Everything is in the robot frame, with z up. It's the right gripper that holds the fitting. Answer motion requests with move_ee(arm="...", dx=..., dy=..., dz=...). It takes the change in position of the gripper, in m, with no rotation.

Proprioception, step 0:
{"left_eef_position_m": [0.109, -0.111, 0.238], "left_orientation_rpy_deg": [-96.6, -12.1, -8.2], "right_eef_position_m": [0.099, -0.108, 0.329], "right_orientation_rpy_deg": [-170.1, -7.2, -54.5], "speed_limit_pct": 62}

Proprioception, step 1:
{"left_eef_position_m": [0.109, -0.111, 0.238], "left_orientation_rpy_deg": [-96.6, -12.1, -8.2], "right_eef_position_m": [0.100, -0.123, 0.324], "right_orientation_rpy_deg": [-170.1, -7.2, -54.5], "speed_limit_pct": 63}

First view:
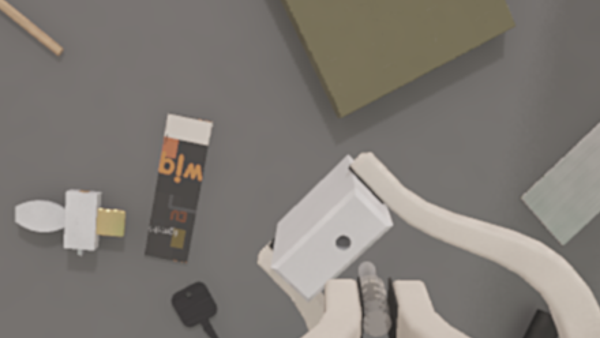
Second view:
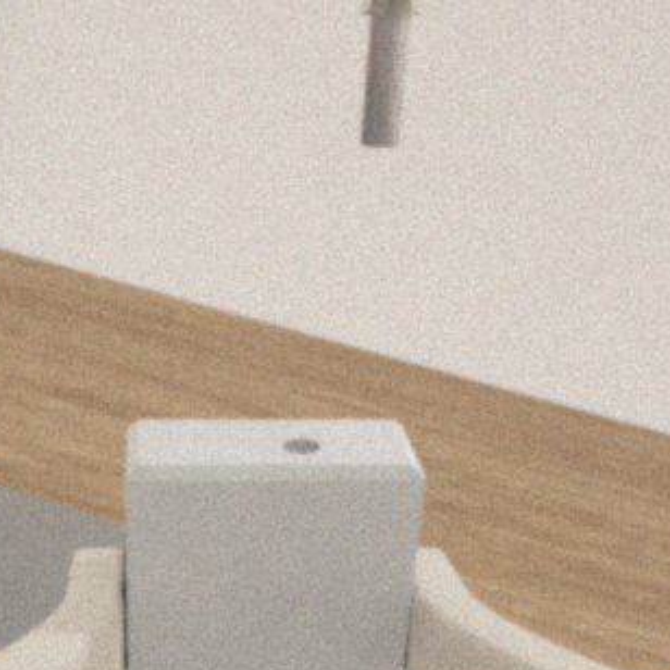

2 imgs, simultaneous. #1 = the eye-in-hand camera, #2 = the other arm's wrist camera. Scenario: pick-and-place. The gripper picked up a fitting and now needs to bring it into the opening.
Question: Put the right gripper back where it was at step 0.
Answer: move_ee(arm="right", dx=-0.001, dy=0.015, dz=0.005)
